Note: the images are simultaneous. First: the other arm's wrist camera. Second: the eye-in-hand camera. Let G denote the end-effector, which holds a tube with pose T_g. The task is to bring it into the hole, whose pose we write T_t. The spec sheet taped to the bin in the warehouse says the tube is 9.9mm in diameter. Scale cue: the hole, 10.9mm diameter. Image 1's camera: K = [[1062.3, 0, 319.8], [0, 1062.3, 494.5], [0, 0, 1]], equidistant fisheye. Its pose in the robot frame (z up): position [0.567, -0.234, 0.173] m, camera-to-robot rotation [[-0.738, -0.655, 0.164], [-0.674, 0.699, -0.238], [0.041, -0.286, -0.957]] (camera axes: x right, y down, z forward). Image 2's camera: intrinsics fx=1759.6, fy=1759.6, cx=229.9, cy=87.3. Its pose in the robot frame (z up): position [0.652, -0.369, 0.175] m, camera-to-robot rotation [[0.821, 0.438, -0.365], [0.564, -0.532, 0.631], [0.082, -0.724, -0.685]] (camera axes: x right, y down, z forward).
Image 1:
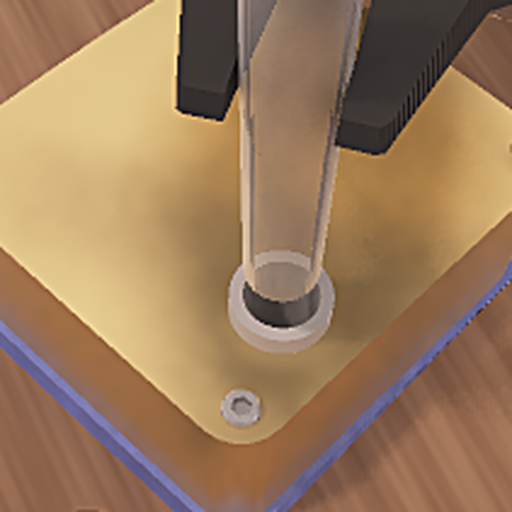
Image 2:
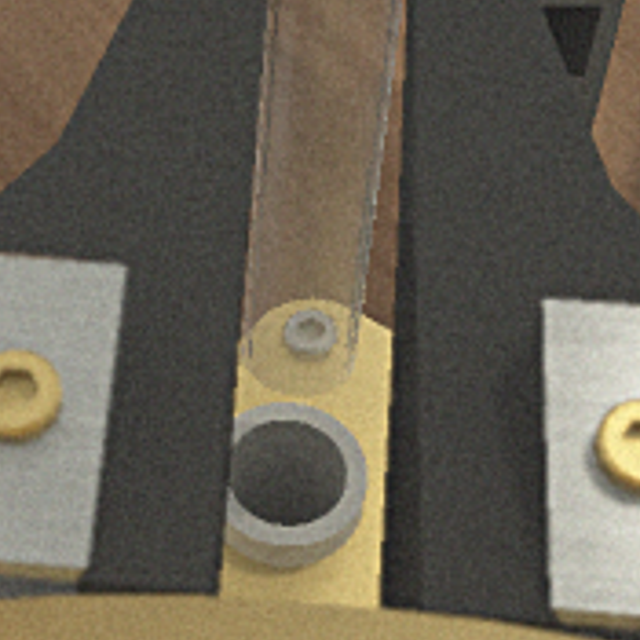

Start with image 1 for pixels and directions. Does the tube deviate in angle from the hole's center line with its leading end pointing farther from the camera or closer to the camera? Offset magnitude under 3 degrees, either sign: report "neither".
Farther
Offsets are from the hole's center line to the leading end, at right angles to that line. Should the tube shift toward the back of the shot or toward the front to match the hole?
Toward the back
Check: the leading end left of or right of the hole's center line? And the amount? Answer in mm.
Left, 0.5 mm
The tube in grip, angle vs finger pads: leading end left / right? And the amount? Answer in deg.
0 degrees
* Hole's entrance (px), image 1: (281, 294)
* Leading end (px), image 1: (282, 265)
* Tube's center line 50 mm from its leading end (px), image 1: (297, 39)
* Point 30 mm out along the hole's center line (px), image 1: (300, 161)
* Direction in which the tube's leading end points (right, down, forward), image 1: [-0.06, 0.18, 0.98]
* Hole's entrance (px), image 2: (287, 471)
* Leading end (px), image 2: (298, 354)
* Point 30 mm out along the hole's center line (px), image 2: (308, 274)
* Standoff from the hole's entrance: 13.3 mm
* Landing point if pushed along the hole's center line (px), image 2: (290, 435)
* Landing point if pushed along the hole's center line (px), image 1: (275, 317)
